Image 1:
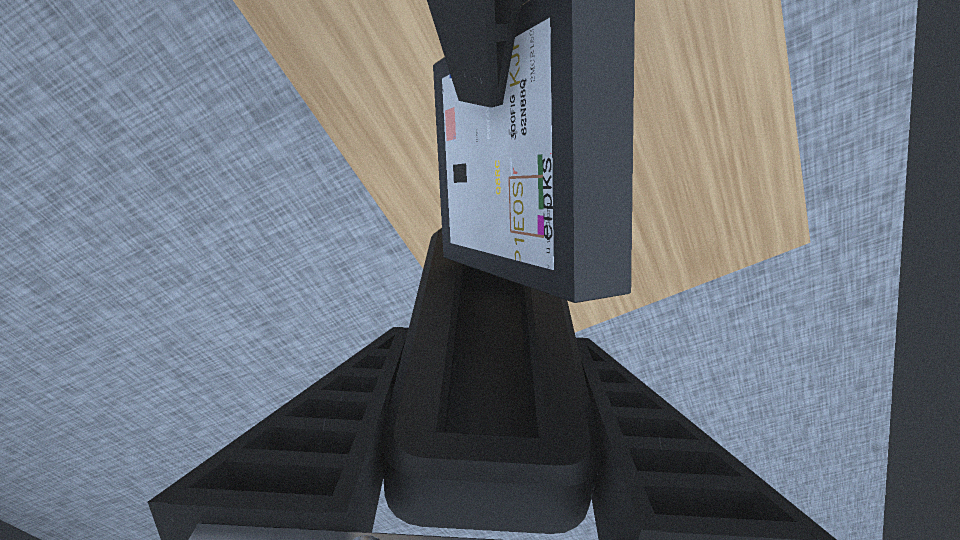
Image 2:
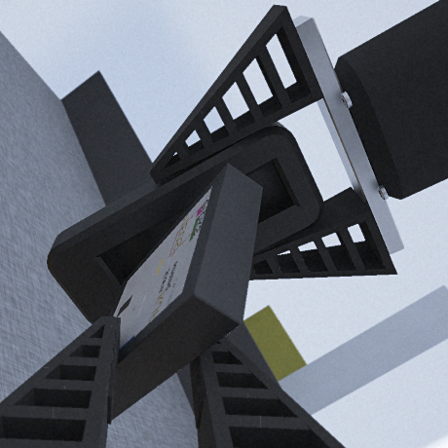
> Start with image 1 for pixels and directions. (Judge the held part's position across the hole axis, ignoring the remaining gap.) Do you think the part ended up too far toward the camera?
No
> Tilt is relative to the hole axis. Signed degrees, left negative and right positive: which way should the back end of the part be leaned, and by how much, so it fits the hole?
+7°
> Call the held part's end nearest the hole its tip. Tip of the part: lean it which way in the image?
Left
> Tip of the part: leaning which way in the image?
Right
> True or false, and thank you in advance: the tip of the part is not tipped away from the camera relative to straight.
True
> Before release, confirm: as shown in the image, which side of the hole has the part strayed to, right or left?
Right
